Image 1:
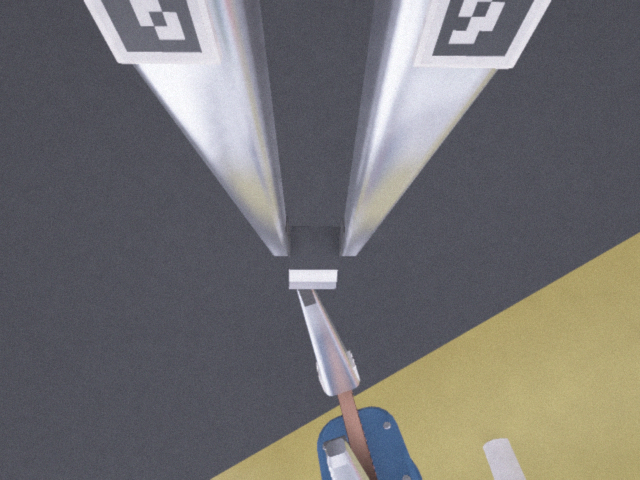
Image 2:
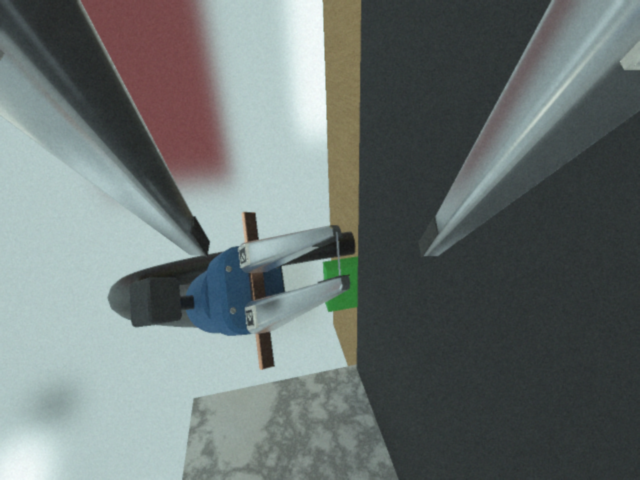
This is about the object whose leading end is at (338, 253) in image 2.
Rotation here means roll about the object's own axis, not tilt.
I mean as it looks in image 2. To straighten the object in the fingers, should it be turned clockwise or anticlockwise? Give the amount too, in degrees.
6° anticlockwise
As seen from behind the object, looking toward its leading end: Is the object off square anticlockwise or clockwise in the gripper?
Anticlockwise
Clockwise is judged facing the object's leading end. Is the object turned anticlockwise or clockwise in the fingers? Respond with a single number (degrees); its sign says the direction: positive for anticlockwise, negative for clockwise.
-6
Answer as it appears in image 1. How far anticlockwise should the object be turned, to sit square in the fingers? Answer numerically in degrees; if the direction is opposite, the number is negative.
-6
